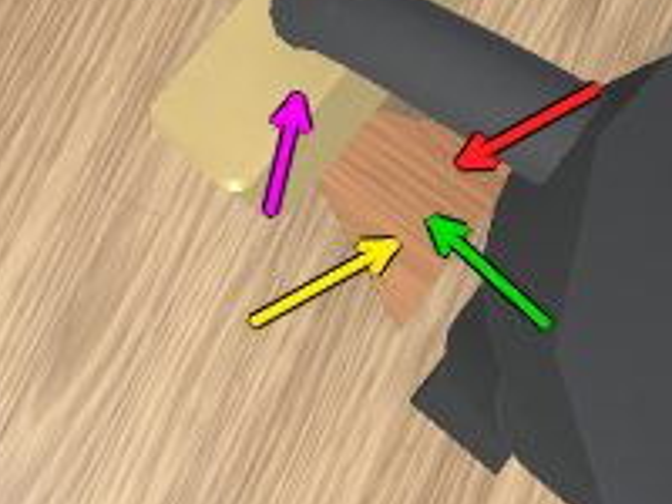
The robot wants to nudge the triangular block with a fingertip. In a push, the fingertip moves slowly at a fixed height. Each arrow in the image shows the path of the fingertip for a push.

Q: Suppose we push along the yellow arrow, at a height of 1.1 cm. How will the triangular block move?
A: It slides, and turns counterclockwise by about 20° (seen from above).
